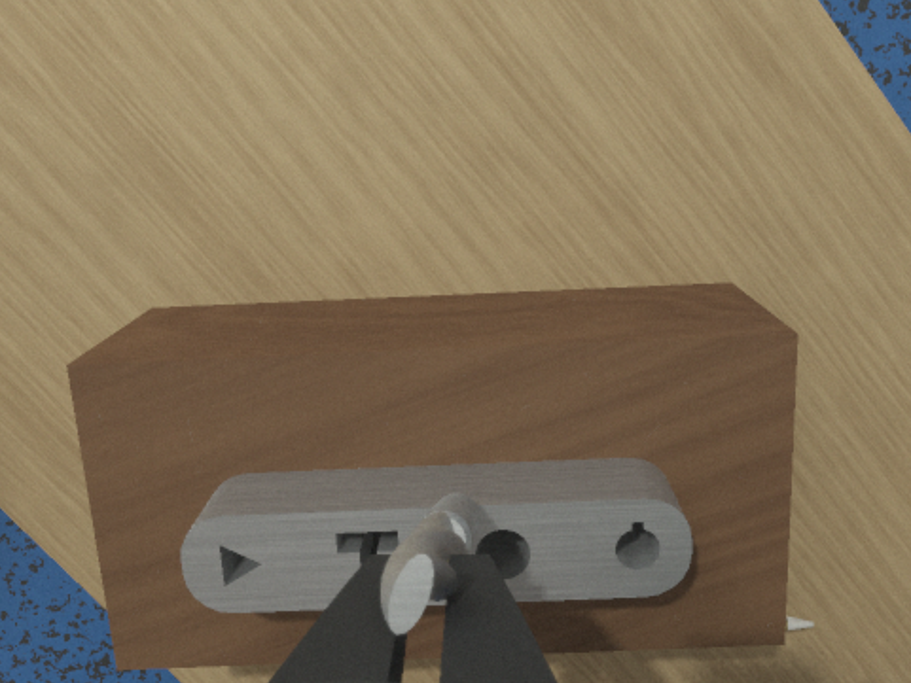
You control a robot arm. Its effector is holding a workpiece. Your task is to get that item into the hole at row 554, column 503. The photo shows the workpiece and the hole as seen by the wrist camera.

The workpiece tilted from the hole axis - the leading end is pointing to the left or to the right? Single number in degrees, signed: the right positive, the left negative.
2
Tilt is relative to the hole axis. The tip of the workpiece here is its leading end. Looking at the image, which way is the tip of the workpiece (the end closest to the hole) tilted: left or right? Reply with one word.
right
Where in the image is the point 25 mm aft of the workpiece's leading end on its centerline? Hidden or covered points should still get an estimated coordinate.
(448, 530)
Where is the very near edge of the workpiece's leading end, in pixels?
(457, 497)
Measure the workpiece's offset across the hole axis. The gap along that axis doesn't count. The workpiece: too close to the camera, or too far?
Too close
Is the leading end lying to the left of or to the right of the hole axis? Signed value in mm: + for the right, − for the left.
-10.7
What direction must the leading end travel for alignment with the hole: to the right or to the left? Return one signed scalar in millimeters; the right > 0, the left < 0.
10.7
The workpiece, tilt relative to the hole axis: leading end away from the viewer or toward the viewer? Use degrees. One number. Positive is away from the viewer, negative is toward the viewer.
21
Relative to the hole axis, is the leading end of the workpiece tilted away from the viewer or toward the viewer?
Away
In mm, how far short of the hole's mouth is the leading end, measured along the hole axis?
6.1 mm
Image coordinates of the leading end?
(456, 516)
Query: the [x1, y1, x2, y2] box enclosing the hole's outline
[475, 529, 530, 579]
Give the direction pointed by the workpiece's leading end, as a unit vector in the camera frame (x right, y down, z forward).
[0.04, 0.13, 0.99]
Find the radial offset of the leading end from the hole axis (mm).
16.9
